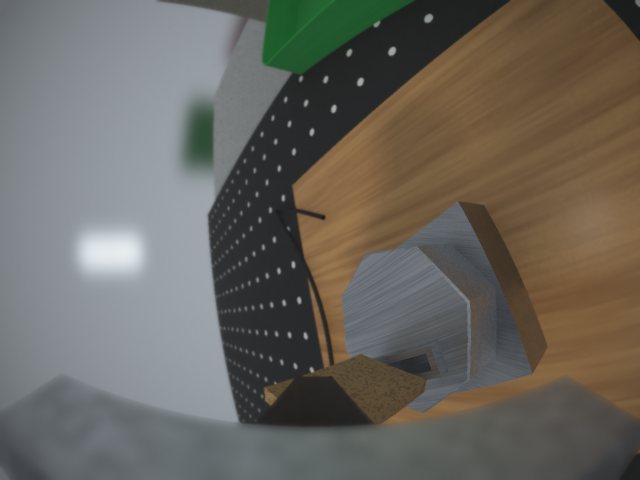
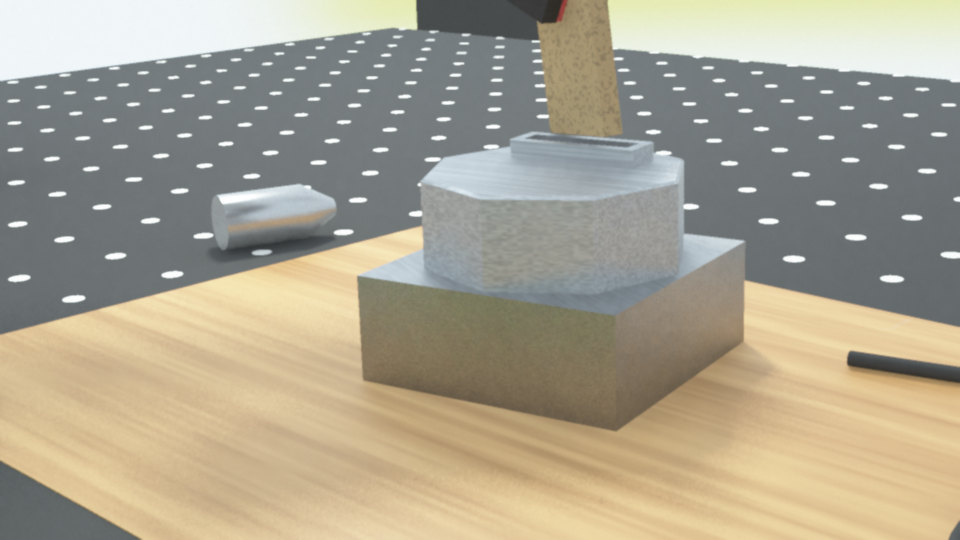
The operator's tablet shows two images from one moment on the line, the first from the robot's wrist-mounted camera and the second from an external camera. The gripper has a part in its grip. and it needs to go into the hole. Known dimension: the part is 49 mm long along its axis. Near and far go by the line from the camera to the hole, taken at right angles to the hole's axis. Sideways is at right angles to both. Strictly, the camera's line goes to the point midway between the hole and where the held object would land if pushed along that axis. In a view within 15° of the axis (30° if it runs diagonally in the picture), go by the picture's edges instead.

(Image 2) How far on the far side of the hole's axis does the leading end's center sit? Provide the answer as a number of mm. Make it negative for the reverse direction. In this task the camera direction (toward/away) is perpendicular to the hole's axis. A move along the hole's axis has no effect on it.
-1
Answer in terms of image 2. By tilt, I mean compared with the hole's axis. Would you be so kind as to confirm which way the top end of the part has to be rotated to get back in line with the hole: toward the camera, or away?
Toward
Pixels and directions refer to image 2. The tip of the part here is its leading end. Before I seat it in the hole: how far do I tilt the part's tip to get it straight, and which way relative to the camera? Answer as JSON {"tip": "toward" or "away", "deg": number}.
{"tip": "away", "deg": 5}
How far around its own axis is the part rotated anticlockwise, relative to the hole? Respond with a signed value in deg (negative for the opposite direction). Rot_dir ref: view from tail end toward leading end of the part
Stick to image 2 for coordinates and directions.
-32
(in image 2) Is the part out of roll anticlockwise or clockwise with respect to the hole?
clockwise
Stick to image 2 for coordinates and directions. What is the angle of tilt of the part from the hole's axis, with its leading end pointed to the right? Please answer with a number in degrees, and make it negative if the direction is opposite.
6
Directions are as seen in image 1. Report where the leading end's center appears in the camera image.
(391, 372)
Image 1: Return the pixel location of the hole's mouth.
(397, 369)
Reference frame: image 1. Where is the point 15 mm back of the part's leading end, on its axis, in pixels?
(367, 385)
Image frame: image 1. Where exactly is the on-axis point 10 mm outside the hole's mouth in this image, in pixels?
(380, 378)
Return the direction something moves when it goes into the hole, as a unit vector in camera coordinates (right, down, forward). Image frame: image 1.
[0.83, 0.00, 0.55]
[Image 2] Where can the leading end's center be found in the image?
(585, 133)
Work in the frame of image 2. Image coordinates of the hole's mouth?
(580, 140)
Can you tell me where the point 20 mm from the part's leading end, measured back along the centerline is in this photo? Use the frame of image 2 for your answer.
(577, 65)
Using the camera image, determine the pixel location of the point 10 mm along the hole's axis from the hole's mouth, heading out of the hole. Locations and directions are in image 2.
(580, 106)
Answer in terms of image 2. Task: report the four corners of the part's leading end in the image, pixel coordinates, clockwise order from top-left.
(550, 133), (567, 130), (622, 134), (604, 137)
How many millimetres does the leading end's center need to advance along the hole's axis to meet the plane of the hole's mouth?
2 mm
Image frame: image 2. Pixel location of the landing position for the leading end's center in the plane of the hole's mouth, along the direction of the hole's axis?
(585, 141)
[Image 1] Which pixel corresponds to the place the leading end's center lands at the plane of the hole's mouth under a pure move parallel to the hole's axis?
(394, 370)
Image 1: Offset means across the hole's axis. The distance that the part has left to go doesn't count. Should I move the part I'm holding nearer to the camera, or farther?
I should move it nearer.
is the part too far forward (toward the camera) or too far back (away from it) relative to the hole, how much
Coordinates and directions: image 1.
too far back, 2 mm
